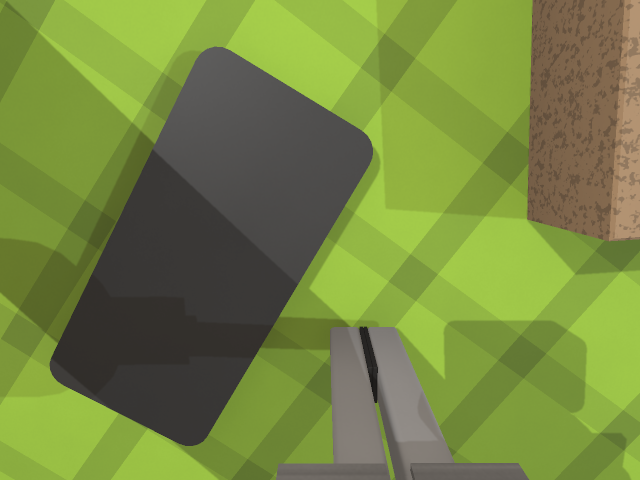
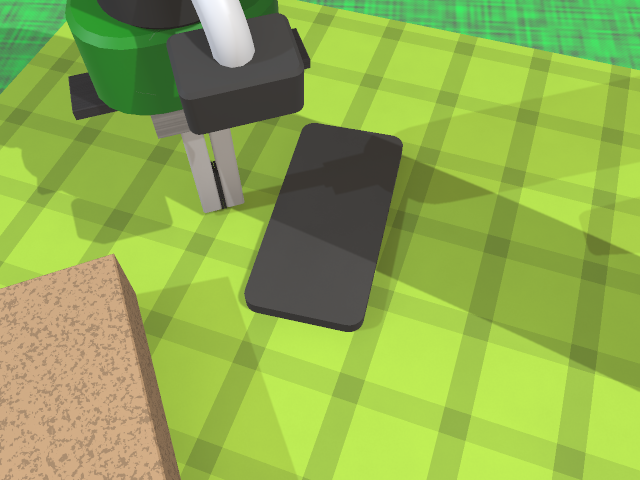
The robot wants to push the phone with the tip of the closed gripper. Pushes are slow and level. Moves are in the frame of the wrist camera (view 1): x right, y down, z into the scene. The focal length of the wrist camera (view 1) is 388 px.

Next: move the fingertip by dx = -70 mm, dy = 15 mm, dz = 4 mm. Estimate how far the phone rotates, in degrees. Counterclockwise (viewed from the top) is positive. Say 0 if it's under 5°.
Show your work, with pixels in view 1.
The push goes from (363, 340) to (178, 378).
In view 1, it goes mostly left.
The center of mass is at (205, 263).
The push's line passes below the center of mass.
Pushing left, below the center of mass, turns it clockwise.
Answer: -23

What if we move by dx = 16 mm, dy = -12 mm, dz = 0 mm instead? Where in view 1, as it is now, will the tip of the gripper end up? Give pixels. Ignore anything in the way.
(405, 309)
